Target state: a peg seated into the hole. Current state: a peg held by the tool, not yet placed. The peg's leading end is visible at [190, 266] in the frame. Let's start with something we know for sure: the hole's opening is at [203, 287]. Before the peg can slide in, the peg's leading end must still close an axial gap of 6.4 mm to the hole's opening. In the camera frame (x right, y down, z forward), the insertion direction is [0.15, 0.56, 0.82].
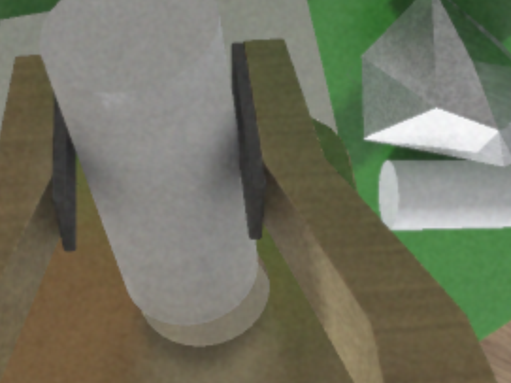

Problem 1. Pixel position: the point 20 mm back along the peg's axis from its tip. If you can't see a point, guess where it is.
[169, 185]
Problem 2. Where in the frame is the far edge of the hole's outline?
[191, 235]
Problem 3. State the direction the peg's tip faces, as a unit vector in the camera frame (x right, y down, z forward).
[0.17, 0.55, 0.81]
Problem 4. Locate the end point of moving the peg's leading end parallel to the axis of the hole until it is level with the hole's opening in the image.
[195, 288]
